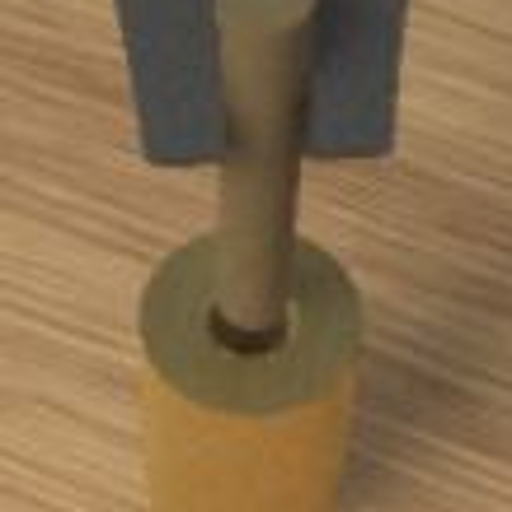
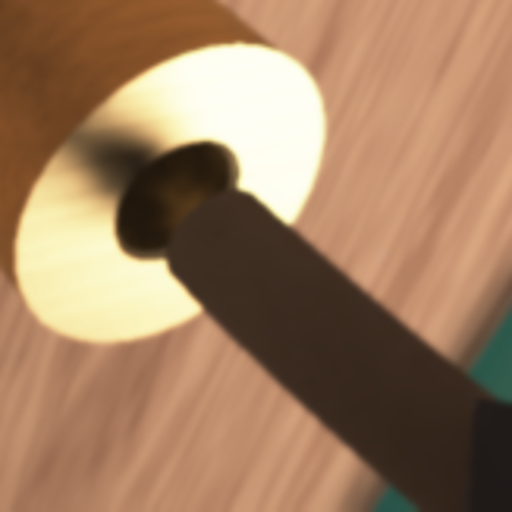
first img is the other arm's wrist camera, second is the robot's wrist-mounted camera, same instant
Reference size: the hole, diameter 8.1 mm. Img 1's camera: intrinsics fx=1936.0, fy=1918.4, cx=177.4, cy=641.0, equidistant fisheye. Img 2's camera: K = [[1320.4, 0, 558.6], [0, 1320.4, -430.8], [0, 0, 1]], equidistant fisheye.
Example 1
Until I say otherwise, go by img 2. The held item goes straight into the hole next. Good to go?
Yes. It's lined up and straight, so slide it straight in.

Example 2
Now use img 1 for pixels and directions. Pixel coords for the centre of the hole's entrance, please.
(251, 318)

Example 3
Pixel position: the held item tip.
(253, 298)

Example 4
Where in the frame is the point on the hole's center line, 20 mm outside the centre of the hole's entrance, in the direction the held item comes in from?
(257, 198)

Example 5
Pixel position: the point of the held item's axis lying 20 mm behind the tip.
(259, 175)

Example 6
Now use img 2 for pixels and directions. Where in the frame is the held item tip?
(215, 237)

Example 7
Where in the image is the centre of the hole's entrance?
(178, 202)

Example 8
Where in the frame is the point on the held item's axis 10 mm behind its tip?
(335, 348)

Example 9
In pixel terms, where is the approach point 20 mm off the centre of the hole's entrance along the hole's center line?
(425, 427)

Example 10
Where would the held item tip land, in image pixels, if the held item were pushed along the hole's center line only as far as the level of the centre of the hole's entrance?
(178, 200)

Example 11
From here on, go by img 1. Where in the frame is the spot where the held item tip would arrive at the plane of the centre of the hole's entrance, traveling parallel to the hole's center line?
(252, 317)
